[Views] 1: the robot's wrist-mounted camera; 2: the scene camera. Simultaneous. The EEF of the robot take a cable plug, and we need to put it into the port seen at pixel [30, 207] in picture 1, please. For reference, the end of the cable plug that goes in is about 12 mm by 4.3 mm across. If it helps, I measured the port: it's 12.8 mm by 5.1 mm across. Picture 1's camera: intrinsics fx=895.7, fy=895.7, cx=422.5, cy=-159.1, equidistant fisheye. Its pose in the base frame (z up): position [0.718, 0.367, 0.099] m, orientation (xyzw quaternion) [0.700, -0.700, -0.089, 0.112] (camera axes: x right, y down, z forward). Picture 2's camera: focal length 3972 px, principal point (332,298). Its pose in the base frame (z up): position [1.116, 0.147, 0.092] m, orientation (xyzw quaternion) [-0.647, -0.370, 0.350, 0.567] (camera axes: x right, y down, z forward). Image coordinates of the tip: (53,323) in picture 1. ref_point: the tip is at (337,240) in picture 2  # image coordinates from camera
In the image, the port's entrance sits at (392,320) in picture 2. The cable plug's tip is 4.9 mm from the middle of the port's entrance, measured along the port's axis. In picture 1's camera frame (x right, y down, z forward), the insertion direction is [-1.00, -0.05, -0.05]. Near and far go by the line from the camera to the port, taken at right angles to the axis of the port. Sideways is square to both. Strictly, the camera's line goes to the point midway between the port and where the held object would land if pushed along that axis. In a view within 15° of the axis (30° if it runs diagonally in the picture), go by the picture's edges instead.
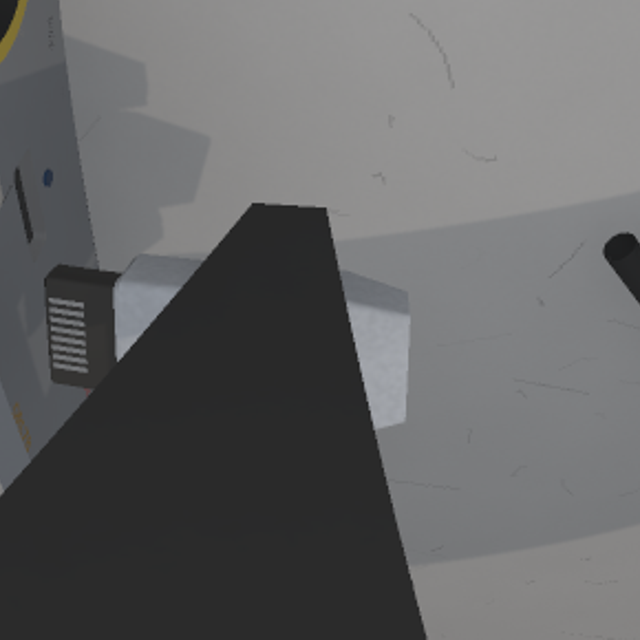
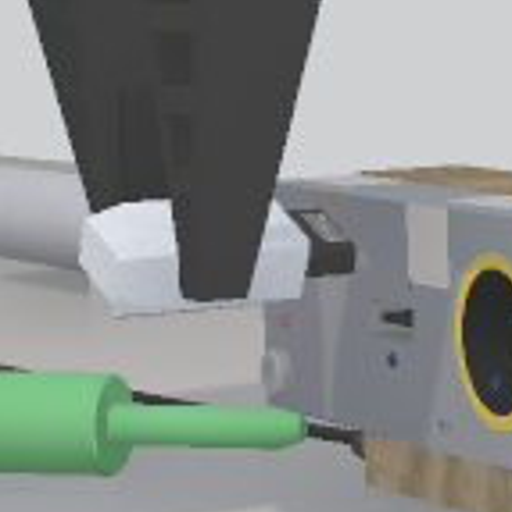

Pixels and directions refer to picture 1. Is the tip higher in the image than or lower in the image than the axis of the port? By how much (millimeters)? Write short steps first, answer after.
Tip at (53,323), port at (30,207)
Gap along the axis ≈ 4.9 mm
Pushed straight in, it lands at (8,315)
Its miss has a component of 110.8 px down in the image
Scale that way ≈ 9.4 px/mm
Offset = 110.8 / 9.4 = 11.8 mm
Final answer: 11.8 mm lower
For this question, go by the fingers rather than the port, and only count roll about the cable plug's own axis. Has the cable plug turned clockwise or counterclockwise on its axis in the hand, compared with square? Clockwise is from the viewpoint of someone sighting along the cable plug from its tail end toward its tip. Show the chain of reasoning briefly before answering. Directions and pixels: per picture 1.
Across its tip, its midline runs from (50,269) to (57,375)
Square in the fingers, that would run from (42,281) to (64,361)
So it's rolled about 23° clockwise
Final answer: clockwise
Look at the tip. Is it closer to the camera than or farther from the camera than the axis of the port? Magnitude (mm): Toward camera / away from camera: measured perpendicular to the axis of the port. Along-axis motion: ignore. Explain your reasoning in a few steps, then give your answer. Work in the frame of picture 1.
Picture 1: tip at (53,323), port at (30,207)
Picture 2: tip at (337,240), port at (392,320)
Let g be the gap along the axis, d the offset away from picture 1's camera, and s the offset downward in picture 1
s ≈ 11.8 mm
In picture 1 it looks 3.1 mm out along the axis: 0.94 g + 0.35 d - 0.02 s = 3.1
In picture 2 it looks -11.4 mm across the axis (down is positive): 0.6 d - 0.8 s = -11.4
Solving: g = 4.8 mm, d = -3.3 mm
Final answer: 3.3 mm closer
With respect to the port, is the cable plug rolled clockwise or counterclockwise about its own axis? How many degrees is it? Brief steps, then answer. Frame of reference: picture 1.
Across its tip, its midline runs from (50,269) to (57,375)
Matched to the port, that would run from (42,281) to (64,361)
So it's rolled about 23° clockwise
Final answer: 23° clockwise
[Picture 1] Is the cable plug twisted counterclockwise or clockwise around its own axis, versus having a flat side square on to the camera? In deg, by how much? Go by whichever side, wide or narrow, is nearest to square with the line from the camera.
27° counterclockwise
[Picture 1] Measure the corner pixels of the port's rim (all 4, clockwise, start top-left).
(29,145), (47,237), (33,266), (12,173)
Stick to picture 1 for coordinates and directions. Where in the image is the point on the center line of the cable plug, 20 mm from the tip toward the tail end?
(252,348)
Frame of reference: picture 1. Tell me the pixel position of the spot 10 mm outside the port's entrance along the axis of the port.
(120,219)
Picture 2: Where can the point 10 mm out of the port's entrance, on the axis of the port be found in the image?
(324,326)
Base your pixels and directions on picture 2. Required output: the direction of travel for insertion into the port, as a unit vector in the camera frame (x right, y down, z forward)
[0.90, -0.08, 0.43]
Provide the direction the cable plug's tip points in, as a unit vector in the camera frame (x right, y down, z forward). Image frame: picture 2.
[0.90, -0.08, 0.43]
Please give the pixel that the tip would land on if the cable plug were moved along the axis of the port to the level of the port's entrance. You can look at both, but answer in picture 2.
(370,238)
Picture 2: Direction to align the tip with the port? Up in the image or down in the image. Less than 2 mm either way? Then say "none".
down
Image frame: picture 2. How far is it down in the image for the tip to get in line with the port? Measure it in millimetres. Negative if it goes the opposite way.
11.3
